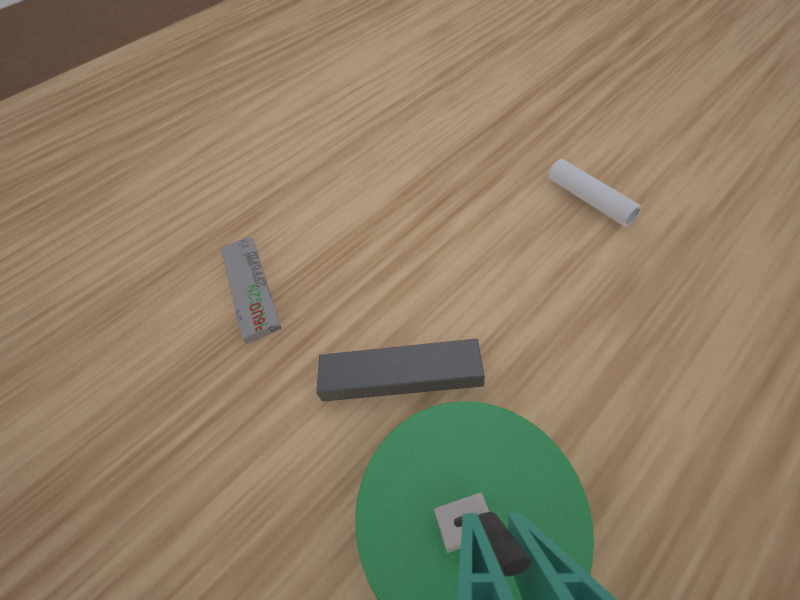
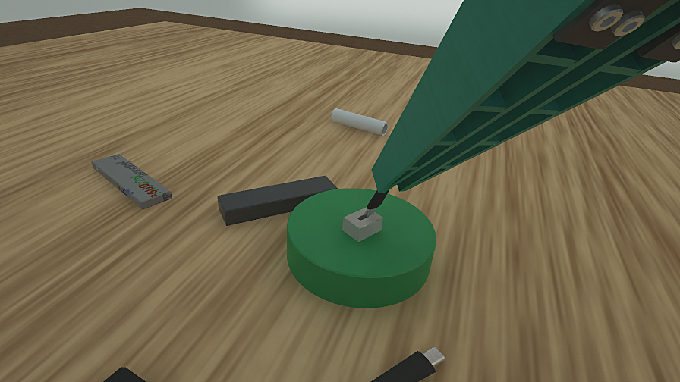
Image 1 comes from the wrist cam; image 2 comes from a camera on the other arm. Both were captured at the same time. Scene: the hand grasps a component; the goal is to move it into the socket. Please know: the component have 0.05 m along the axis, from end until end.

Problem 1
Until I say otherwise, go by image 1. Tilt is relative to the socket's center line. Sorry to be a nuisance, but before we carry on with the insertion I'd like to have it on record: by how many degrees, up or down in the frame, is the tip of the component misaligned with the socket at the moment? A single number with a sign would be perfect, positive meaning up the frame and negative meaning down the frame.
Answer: +20.3°

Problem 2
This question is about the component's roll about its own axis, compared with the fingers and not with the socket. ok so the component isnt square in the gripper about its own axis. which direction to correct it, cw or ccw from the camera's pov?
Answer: cw

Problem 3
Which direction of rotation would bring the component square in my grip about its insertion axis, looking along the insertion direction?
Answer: Clockwise

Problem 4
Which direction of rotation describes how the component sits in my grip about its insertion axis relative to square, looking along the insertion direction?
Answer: Counterclockwise

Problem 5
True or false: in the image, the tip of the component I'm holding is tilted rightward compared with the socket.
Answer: False

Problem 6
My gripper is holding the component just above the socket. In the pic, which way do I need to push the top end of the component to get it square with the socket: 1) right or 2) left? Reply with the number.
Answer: 2

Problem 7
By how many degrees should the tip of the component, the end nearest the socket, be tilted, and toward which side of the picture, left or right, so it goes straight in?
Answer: 6.7° to the right

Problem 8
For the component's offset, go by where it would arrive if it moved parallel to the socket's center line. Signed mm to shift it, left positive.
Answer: 4 mm

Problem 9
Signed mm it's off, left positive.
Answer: -4 mm

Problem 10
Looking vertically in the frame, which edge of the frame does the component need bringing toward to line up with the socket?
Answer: The bottom edge
